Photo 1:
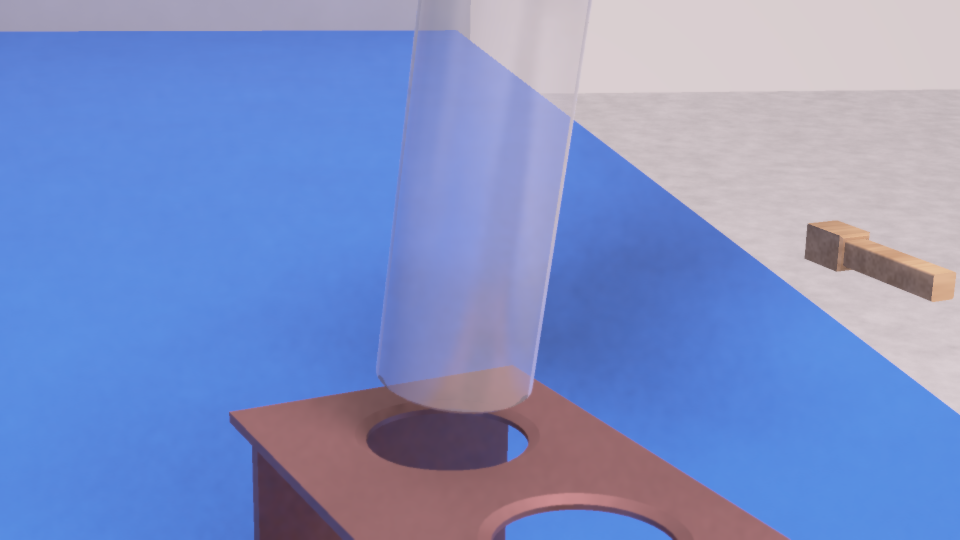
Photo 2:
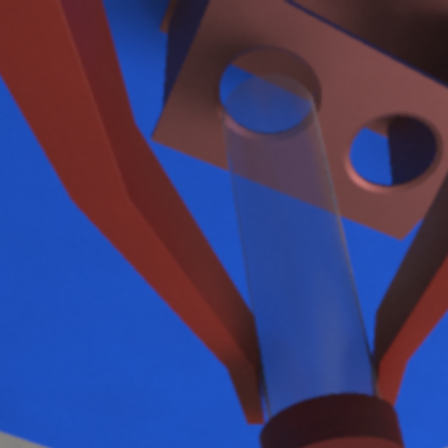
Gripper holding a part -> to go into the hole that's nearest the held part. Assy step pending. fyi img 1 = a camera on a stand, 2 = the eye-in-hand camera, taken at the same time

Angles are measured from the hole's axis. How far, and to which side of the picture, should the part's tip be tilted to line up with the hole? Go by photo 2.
7° to the right

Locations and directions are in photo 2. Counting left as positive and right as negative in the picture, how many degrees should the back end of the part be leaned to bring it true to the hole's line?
7°

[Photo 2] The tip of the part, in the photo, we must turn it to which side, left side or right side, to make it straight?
right

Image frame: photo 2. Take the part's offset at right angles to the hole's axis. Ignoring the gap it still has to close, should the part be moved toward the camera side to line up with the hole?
No
